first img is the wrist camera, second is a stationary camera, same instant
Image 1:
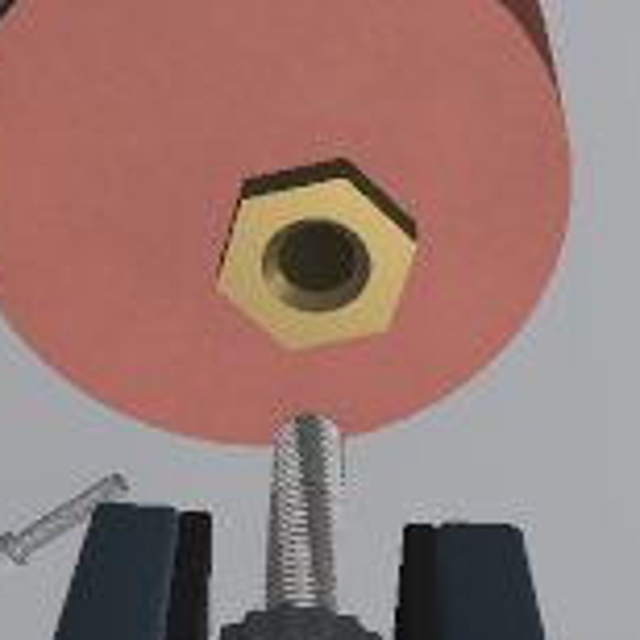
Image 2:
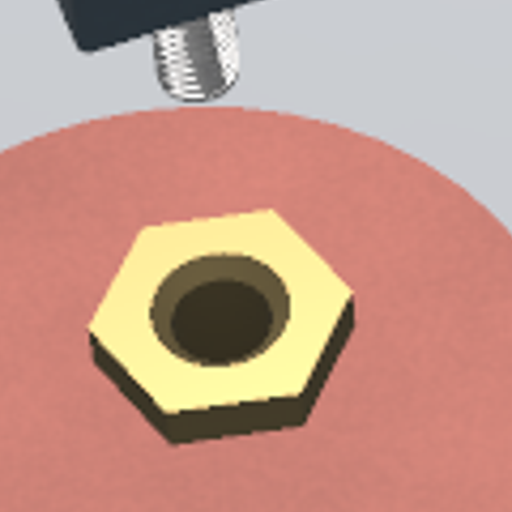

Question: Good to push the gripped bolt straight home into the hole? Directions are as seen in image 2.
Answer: Yes. It's lined up and straight, so slide it straight in.
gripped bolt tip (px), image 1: x=309, y=441
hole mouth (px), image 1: x=316, y=266
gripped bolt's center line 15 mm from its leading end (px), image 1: x=304, y=553
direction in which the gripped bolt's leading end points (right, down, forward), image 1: [0.04, -0.54, 0.84]
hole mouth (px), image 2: x=220, y=309
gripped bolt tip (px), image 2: x=198, y=71
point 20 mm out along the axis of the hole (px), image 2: x=200, y=145
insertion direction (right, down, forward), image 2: [-0.01, 0.65, 0.76]
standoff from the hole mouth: 28.0 mm
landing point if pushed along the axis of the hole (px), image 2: x=227, y=306
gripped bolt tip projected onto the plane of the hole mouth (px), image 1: x=316, y=271
